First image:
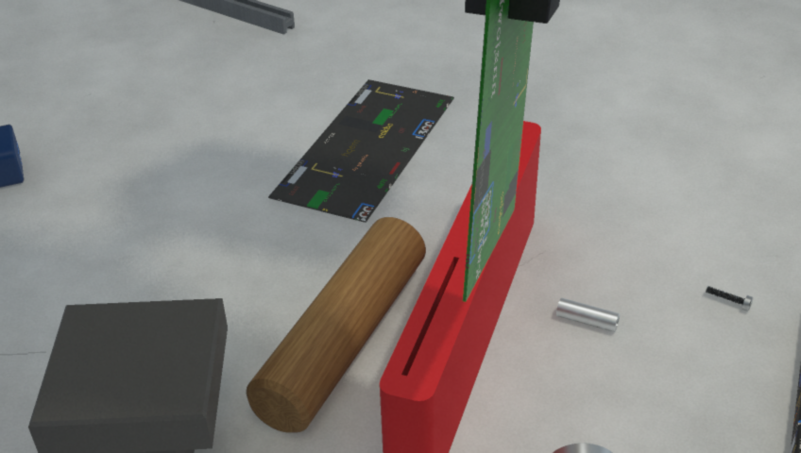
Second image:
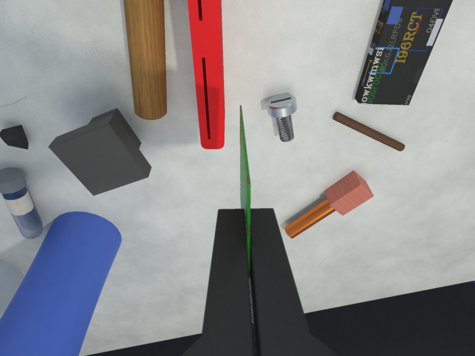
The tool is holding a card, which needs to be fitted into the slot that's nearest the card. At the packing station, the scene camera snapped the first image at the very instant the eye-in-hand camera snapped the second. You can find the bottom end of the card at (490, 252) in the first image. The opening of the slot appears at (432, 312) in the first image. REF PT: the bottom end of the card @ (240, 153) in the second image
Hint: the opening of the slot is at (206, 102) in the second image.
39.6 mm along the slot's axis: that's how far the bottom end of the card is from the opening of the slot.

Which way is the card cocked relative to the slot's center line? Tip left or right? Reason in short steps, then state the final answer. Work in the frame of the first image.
Tip at (490, 252)
50 mm back along its center line: (506, 77)
If it were straight, that would be at (497, 93)
The difference has a component of 10.0 px right
At about 4.12 px/mm, that's 10.0 / 4.12 = 2.4 mm
Its tail end leans asin(2.4 / 50) = 3° that way, so its tip points left
Answer: left

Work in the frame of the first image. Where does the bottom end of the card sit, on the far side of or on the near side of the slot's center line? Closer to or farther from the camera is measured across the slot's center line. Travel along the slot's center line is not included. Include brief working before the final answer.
The first image: tip at (490, 252), slot at (432, 312)
The second image: tip at (240, 153), slot at (206, 102)
Let g be the gap along the axis, d the offset away from the first image's camera, and s the offset to the right in the first image
s ≈ 16.5 mm
In the first image it looks 16.3 mm out along the axis: 0.72 g + 0.69 d - 0.02 s = 16.3
In the second image it looks 24.6 mm out along the axis: 0.43 g - 0.81 d - 0.39 s = 24.6
Solving: g = 39.6 mm, d = -17.3 mm
Answer: near side

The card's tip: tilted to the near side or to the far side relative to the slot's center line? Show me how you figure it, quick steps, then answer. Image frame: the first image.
If it were straight, the card would be seen about 50° from end-on
It's seen about 61° from end-on
Its tail end leans 61 - 50 = 11° to the far side, so its tip points to the near side
Answer: near side

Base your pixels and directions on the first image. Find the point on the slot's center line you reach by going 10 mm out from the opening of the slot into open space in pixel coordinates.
(432, 288)

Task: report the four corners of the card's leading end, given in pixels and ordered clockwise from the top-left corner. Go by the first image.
(510, 211), (513, 212), (467, 299), (463, 299)

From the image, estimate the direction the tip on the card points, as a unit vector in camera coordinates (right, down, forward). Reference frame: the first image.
[-0.04, 0.88, 0.47]

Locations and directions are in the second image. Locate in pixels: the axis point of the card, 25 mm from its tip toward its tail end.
(242, 173)

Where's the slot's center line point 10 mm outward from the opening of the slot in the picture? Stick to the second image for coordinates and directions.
(205, 109)

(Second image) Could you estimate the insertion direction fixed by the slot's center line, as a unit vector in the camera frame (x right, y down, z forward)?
[-0.02, -0.63, 0.78]

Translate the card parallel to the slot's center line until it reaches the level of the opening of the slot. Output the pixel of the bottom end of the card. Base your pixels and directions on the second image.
(238, 119)

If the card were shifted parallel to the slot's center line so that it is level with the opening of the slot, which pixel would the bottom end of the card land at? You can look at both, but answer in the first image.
(485, 354)

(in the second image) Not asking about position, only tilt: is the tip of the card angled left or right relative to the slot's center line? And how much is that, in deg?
1° right

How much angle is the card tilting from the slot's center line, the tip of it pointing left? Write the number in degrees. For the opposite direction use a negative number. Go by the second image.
-1
